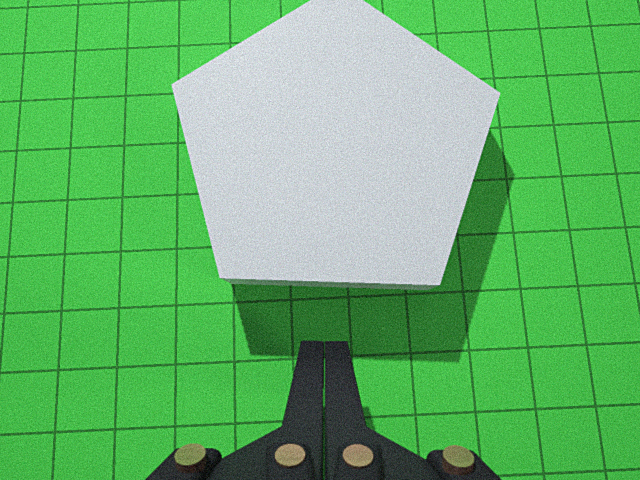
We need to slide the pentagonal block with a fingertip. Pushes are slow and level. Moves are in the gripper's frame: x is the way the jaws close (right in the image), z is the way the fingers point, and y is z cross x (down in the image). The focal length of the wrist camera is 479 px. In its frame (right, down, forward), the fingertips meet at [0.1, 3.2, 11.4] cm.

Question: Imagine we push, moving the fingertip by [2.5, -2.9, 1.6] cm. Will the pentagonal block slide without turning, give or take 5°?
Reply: No.

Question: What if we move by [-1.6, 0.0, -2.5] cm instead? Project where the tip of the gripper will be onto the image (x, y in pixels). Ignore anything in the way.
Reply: [240, 449]

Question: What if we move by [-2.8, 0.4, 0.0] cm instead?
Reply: [209, 387]
